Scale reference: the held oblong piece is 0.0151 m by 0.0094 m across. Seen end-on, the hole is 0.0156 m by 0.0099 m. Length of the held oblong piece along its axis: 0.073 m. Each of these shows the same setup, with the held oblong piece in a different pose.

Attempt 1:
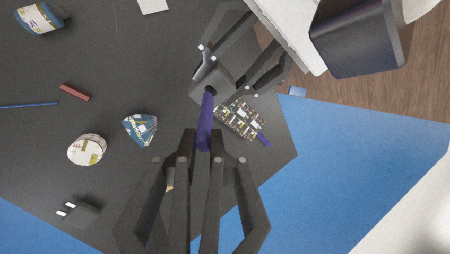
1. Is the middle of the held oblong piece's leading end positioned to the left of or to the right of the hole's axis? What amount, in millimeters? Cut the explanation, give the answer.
left, 1.8 mm
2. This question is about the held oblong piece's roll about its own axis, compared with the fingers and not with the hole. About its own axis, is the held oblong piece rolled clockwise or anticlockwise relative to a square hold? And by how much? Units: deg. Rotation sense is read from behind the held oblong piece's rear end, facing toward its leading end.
anticlockwise, 27.2 deg
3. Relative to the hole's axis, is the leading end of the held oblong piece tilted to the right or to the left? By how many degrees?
right, 1.3 deg
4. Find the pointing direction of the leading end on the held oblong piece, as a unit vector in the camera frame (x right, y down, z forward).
[-0.01, -0.65, 0.76]

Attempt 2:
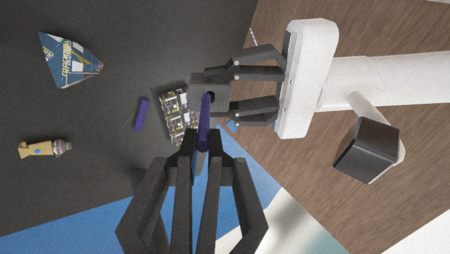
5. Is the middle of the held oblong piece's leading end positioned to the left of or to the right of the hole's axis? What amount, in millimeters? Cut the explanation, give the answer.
left, 4.4 mm
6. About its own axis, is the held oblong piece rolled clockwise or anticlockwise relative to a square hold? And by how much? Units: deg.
0.0 deg
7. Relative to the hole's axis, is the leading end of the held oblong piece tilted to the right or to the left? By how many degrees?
right, 2.9 deg
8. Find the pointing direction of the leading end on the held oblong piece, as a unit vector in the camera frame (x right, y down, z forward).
[-0.05, -0.63, 0.78]

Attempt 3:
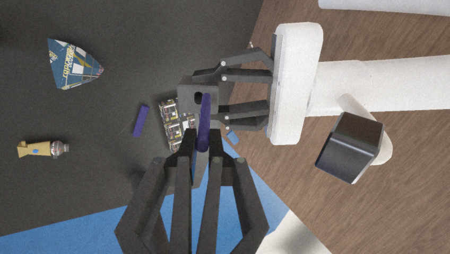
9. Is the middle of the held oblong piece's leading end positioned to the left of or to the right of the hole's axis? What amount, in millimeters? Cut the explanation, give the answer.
right, 8.2 mm
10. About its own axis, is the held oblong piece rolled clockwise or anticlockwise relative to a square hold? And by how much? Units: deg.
clockwise, 9.4 deg
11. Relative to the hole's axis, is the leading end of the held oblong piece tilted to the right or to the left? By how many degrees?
left, 1.3 deg
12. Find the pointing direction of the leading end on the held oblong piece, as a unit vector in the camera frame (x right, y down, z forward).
[-0.05, -0.63, 0.78]

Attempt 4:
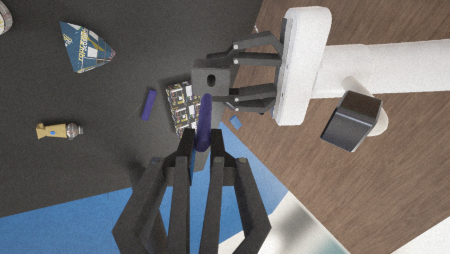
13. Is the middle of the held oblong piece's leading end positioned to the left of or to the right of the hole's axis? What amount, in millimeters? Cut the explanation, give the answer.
left, 4.3 mm
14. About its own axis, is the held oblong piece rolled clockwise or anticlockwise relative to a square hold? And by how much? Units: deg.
clockwise, 29.1 deg
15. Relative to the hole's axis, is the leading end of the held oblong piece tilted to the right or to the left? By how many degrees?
0.0 deg
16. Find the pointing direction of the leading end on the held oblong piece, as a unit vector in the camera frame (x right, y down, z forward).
[-0.05, -0.63, 0.78]

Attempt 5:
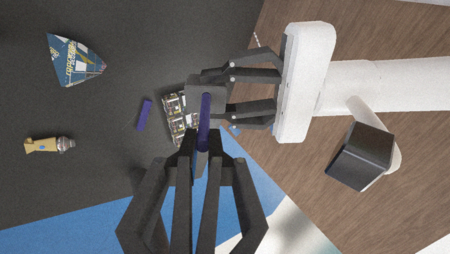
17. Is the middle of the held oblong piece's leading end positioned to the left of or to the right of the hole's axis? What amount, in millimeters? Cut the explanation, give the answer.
0.0 mm
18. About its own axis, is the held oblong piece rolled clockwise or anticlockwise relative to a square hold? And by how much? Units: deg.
0.0 deg
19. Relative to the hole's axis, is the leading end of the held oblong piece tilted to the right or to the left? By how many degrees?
0.0 deg
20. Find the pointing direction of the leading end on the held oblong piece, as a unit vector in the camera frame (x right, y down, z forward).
[-0.05, -0.63, 0.78]

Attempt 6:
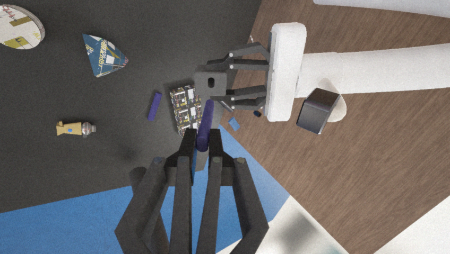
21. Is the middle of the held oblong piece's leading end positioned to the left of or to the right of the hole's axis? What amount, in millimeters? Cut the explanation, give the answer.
0.0 mm
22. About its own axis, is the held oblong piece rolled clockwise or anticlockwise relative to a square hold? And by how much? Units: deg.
clockwise, 0.2 deg
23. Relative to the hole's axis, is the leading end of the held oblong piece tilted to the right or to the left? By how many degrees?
right, 3.7 deg
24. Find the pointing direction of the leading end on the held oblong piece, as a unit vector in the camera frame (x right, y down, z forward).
[0.01, -0.52, 0.85]
